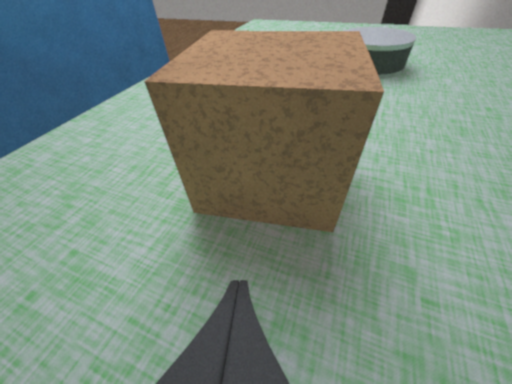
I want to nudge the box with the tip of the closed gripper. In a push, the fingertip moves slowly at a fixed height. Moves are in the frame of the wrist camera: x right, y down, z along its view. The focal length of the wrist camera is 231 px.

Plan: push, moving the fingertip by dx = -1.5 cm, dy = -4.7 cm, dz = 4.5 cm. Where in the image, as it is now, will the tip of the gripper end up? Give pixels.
(221, 179)

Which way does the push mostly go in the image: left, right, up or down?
up

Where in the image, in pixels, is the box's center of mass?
(270, 128)

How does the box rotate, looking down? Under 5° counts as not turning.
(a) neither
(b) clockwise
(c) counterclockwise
b
